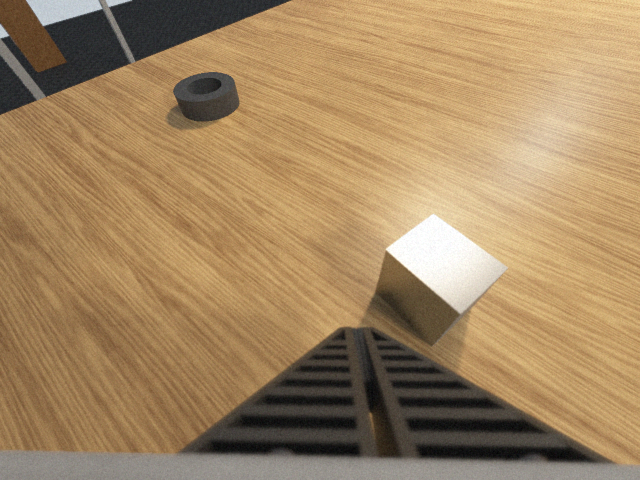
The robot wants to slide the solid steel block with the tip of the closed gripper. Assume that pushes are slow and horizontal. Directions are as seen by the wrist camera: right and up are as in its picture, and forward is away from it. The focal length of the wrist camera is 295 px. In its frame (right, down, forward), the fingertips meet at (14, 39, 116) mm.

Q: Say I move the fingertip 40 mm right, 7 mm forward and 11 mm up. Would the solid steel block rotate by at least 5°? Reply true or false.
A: true

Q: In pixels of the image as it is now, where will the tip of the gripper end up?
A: (449, 307)

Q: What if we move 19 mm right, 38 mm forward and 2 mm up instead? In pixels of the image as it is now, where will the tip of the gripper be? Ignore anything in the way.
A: (383, 312)

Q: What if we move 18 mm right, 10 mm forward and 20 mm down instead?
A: (396, 377)

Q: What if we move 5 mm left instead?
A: (342, 339)

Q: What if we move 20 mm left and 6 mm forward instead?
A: (305, 333)

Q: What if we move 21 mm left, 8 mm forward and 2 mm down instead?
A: (303, 337)

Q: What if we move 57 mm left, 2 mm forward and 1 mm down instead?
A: (212, 339)
